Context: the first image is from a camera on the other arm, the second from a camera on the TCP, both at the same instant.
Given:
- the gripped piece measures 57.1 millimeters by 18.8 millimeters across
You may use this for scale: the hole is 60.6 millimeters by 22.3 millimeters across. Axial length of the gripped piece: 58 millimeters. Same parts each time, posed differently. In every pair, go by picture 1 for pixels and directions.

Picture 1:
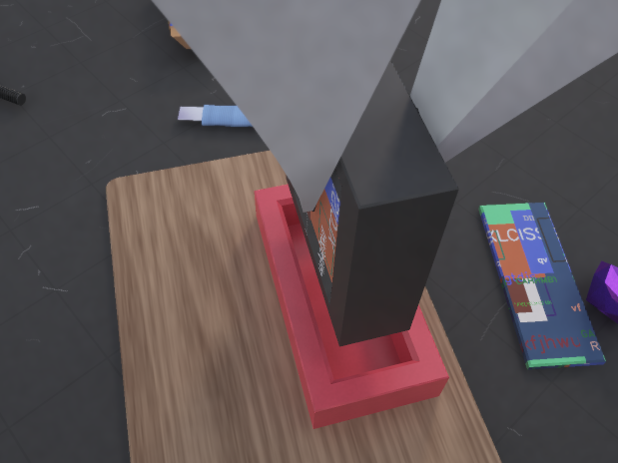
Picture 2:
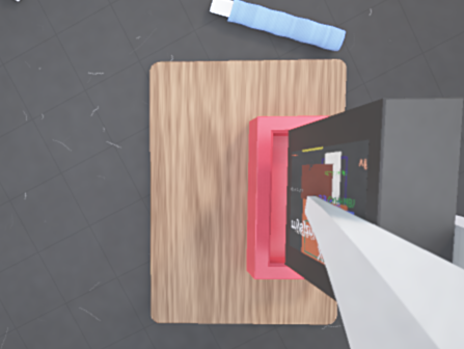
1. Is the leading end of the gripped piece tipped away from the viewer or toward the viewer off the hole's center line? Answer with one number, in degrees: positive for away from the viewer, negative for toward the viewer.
0

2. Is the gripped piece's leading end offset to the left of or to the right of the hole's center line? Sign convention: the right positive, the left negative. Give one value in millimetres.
-0.7

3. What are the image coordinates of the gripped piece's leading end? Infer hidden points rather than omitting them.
[342, 248]

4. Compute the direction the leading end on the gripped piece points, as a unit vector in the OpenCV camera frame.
[-0.02, 0.58, 0.82]

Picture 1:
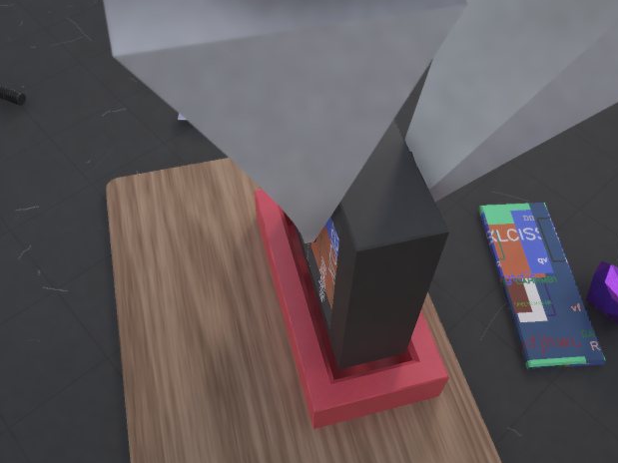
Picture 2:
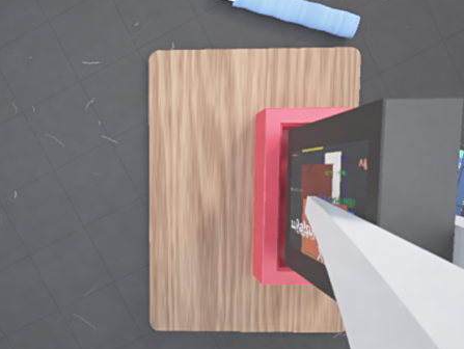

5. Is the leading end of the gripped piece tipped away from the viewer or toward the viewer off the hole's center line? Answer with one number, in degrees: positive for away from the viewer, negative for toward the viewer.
0

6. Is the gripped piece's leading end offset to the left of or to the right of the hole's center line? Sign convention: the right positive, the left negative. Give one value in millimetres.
0.0

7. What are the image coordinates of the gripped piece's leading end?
[341, 273]

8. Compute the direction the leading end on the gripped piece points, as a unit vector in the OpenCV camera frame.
[-0.02, 0.58, 0.82]

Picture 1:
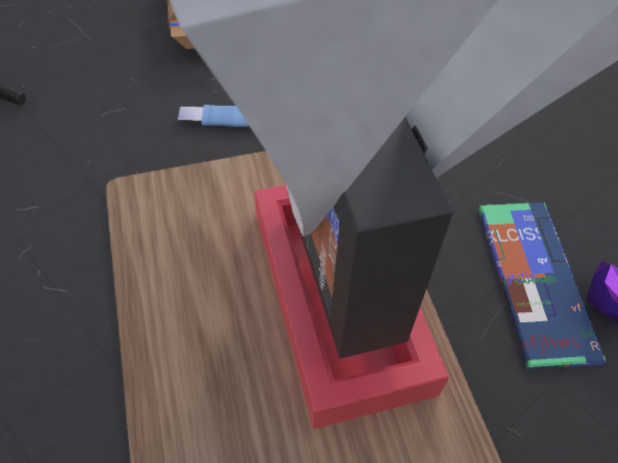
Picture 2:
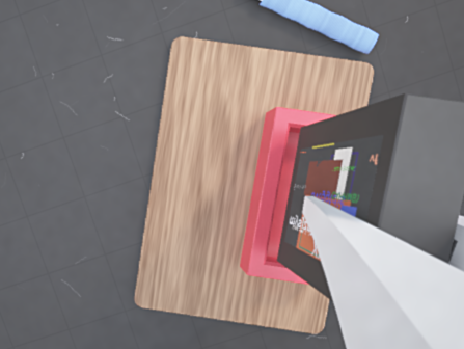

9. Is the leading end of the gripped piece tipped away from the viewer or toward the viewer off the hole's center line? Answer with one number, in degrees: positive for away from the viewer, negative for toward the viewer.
0

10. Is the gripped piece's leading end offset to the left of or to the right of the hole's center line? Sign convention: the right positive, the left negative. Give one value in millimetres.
-0.3

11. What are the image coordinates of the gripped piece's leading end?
[342, 261]

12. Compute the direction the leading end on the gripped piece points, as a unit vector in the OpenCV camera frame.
[-0.02, 0.58, 0.82]

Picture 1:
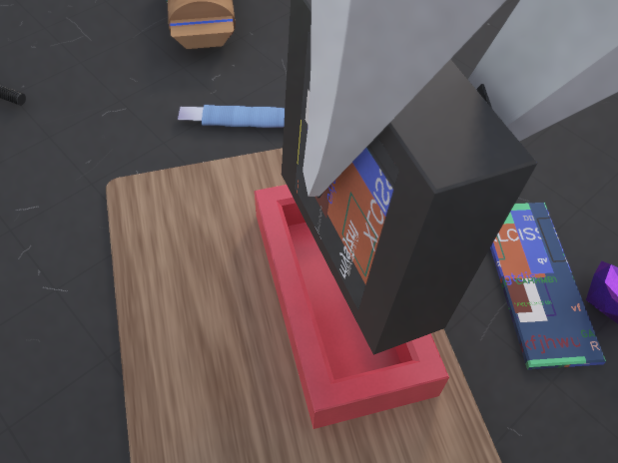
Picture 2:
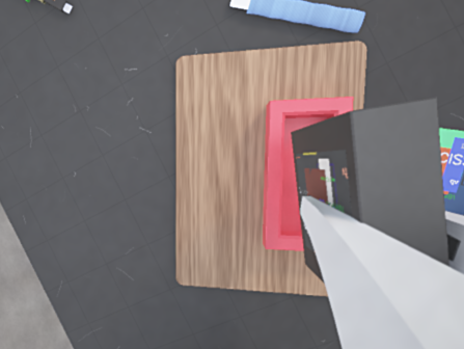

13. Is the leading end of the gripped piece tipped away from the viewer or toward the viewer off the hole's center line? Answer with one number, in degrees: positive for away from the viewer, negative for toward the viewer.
-1

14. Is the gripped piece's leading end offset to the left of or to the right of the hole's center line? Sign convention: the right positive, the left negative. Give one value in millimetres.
2.9

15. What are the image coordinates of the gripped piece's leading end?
[356, 246]

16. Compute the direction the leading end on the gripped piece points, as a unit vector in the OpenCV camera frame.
[-0.08, 0.59, 0.81]

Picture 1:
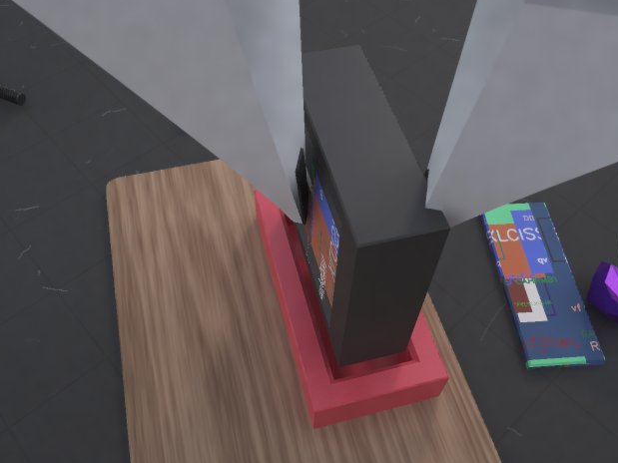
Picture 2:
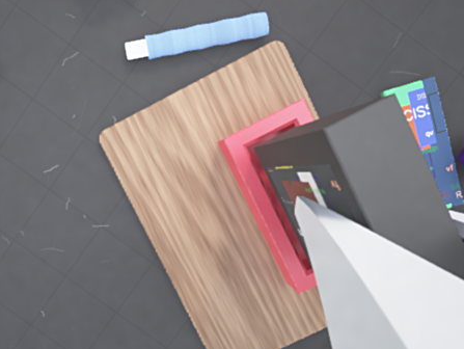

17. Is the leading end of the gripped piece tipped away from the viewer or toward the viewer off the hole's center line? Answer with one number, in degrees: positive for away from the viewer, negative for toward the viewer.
0

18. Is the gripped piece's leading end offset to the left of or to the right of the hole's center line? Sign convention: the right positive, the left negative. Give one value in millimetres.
-0.1

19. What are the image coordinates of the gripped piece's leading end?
[341, 271]

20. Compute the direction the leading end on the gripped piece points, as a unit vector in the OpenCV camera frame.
[-0.02, 0.58, 0.82]

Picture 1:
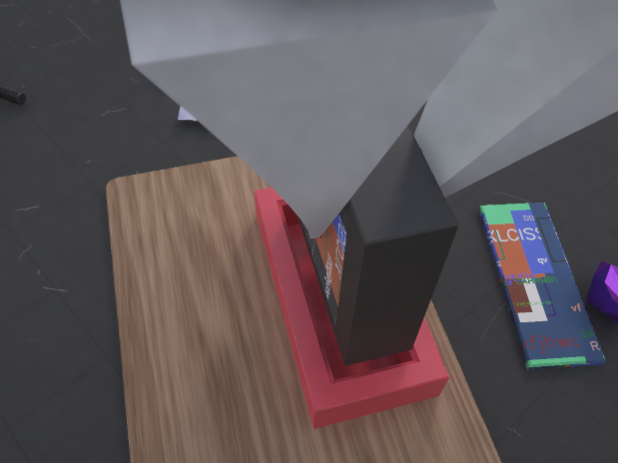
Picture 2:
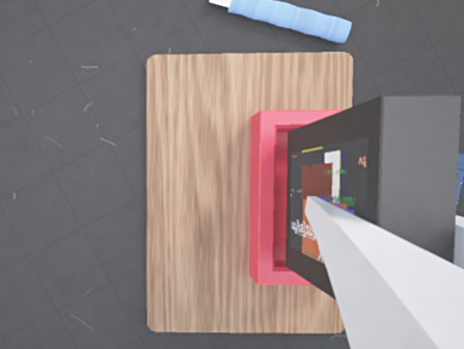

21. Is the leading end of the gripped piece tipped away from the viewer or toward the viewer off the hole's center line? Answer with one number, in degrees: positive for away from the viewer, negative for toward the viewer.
0

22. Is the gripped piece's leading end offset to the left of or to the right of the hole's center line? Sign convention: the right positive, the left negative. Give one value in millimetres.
1.4

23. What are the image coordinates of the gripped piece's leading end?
[347, 270]

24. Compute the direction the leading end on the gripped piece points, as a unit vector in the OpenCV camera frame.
[-0.02, 0.58, 0.82]
